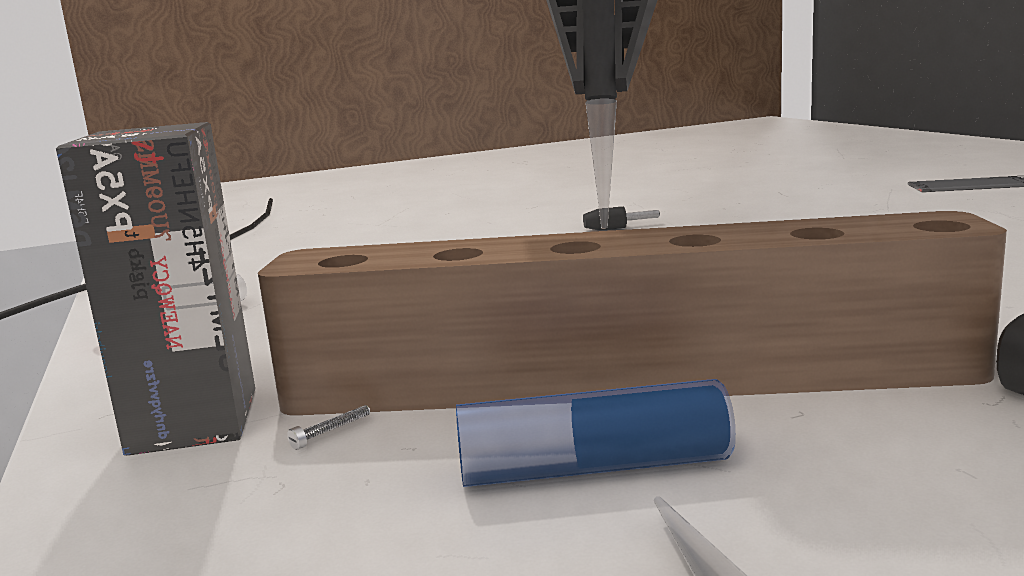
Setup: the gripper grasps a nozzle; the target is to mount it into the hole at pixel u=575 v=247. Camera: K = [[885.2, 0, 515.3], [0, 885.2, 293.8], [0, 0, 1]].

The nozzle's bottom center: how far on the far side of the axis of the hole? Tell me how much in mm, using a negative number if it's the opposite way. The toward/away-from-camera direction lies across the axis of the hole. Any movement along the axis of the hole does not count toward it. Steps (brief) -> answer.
Bottom at (604,228), hole at (575,247)
Gap along the axis ≈ 3.1 mm
Pushed straight in, it lands at (604,238)
Its miss has a component of 7.0 px away from the camera
Scale that way ≈ 0.84 px/mm
Offset = 7.0 / 0.84 = 8.3 mm
Final answer: 8.3

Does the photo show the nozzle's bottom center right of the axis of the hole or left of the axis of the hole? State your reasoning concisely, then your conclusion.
Bottom at (604,228), hole at (575,247)
Gap along the axis ≈ 3.1 mm
Pushed straight in, it lands at (604,238)
Its miss has a component of 29.9 px right
Scale that way ≈ 3.6 px/mm
Offset = 29.9 / 3.6 = 8.3 mm
Final answer: Right

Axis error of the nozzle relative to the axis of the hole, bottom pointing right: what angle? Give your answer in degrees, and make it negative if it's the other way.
-1

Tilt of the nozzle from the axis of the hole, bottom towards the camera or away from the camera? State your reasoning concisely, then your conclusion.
If it were straight, the nozzle would be seen about 77° from end-on
It's seen about 92° from end-on
Its top leans 92 - 77 = 15° away from the camera, so its bottom points towards the camera
Final answer: Towards

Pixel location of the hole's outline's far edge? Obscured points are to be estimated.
(575,241)

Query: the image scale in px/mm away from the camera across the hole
0.9

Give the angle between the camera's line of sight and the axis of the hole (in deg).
76°

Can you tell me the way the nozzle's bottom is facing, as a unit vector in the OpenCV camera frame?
[0.03, 1.00, 0.03]

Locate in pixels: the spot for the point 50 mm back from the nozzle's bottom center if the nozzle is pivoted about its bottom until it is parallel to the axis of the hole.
(596,44)
